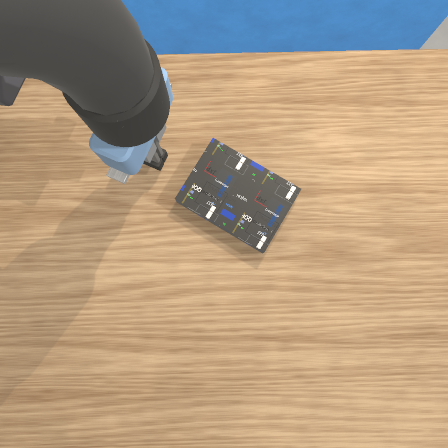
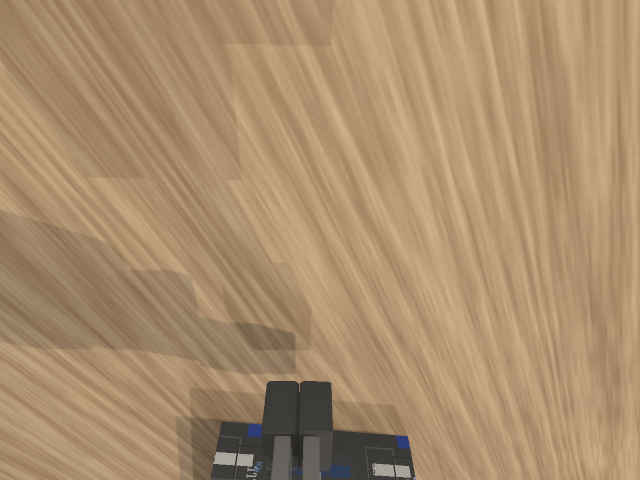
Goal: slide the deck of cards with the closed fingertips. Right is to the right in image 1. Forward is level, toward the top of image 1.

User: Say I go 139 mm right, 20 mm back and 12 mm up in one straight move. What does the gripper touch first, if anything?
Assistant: The deck of cards
